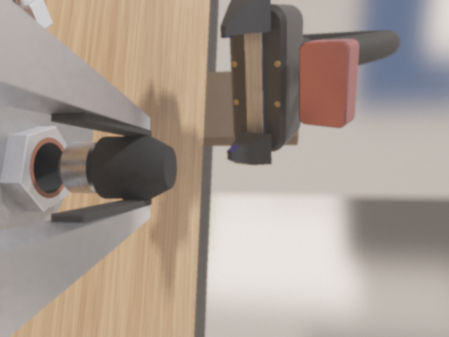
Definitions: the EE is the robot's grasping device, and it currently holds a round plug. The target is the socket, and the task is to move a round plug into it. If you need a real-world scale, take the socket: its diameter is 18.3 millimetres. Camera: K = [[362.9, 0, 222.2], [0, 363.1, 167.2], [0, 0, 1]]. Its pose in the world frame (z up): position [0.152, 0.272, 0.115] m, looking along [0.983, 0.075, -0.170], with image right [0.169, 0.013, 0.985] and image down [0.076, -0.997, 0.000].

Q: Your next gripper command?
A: Shift the round plug 3.9 mm to the far side. Then guide it straight in.

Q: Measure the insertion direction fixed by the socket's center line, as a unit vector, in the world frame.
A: [0.00, 0.00, -1.00]

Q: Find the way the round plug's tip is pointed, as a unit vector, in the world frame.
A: [0.00, 0.00, -1.00]

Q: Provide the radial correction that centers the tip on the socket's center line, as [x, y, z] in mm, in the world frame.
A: [3.9, 0.2, 0.0]

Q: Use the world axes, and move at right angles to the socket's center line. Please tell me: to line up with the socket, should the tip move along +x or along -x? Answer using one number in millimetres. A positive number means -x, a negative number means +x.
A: -3.9

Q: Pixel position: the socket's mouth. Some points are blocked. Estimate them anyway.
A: [50, 167]

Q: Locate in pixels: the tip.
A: [68, 167]

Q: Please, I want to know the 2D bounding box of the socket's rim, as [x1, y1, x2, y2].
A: [33, 142, 65, 193]

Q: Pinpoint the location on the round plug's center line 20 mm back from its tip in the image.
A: [123, 167]

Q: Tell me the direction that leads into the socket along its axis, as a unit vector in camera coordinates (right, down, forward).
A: [-0.99, 0.00, 0.17]

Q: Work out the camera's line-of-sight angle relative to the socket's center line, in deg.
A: 55

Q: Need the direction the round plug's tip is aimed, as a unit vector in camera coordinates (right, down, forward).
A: [-0.99, 0.00, 0.17]

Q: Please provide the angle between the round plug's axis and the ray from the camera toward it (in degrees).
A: 57

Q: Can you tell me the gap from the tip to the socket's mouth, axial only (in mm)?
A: 9.7

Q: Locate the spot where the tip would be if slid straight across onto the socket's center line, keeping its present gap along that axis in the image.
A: [75, 167]

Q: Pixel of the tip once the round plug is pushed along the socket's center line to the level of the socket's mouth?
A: [43, 167]
